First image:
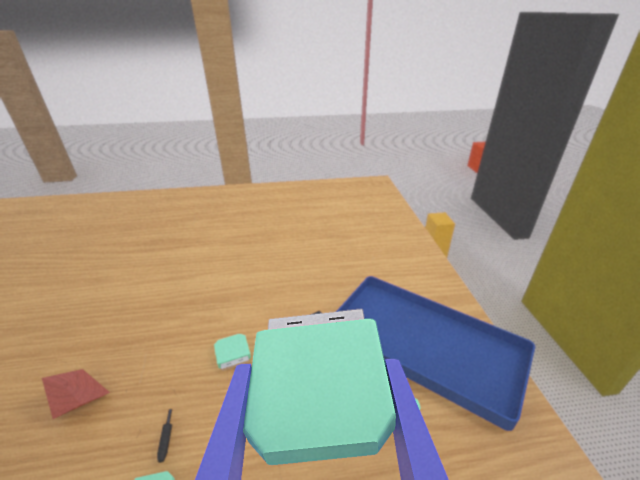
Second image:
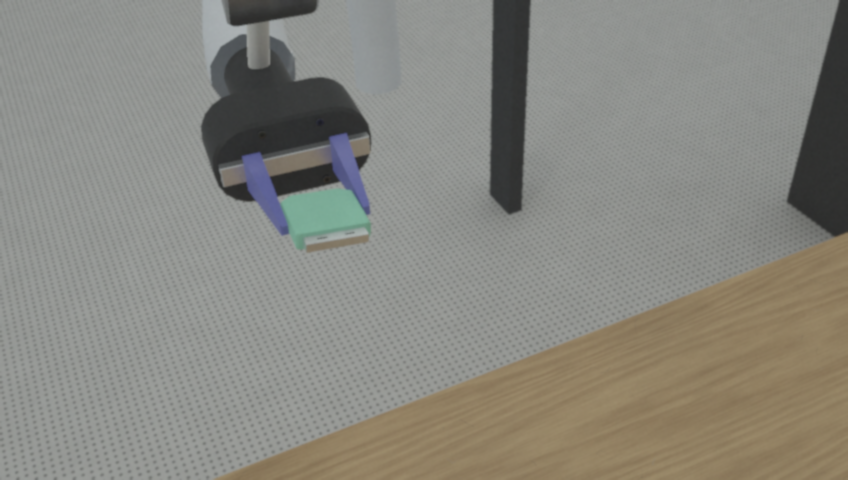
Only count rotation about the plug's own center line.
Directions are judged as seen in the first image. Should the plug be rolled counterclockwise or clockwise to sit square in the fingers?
clockwise
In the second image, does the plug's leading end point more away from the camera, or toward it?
toward
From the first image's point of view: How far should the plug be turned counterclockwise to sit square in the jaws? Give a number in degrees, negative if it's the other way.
-5.8
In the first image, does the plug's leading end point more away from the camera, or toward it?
away
